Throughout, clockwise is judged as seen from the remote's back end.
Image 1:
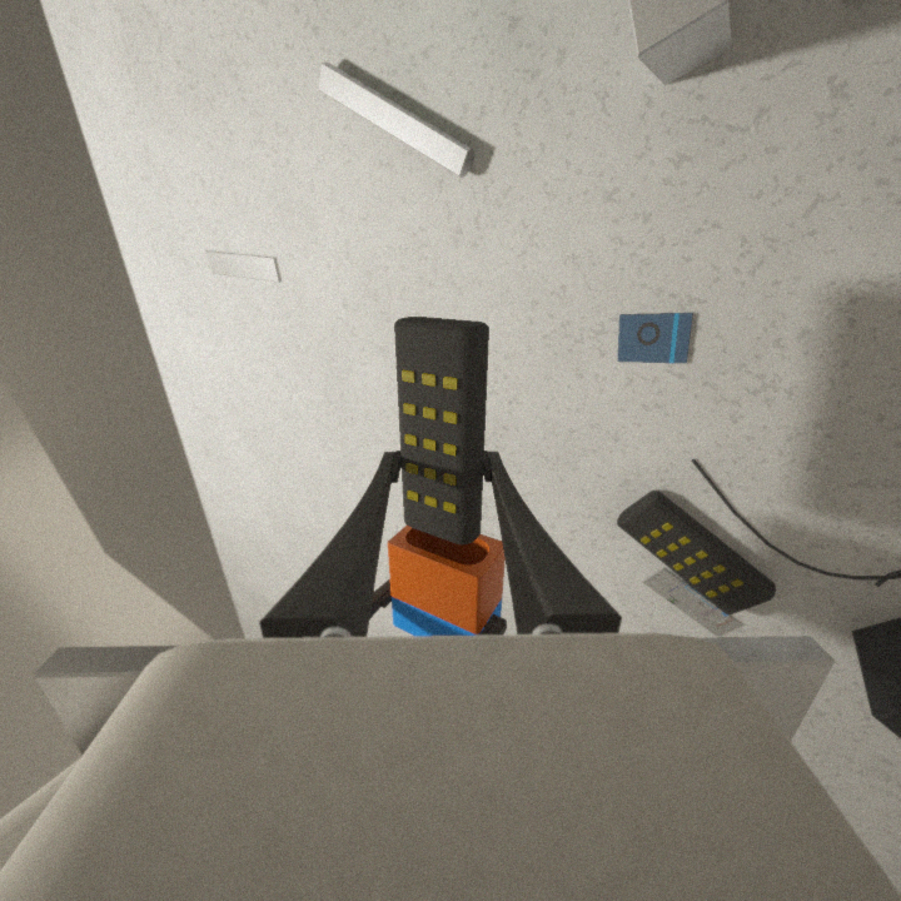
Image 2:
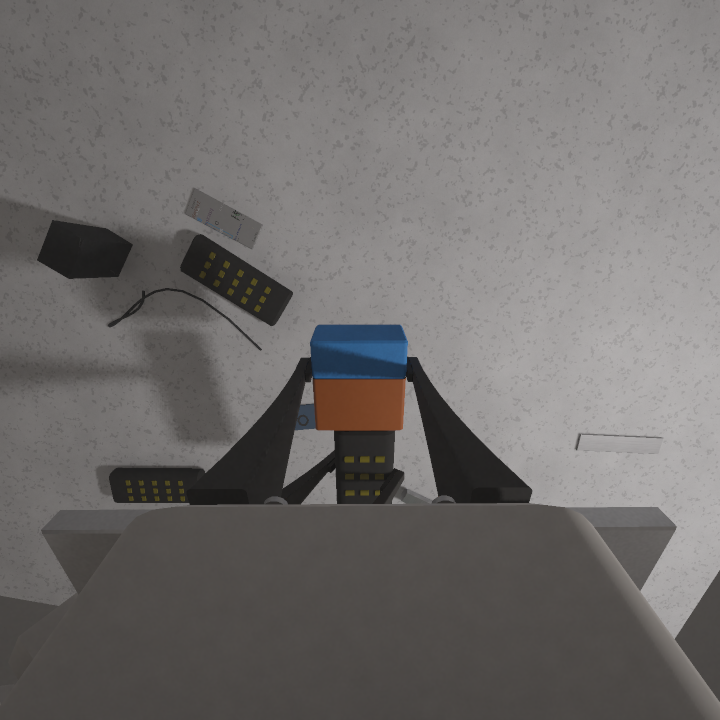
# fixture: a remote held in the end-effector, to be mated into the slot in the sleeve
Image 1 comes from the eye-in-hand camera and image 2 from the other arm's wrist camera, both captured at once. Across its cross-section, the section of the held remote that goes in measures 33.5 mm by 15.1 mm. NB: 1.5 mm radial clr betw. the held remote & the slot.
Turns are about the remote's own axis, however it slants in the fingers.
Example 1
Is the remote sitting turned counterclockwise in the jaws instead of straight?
no

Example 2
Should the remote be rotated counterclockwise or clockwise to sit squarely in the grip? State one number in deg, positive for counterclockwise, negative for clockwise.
31

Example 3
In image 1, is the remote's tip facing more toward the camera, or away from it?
away
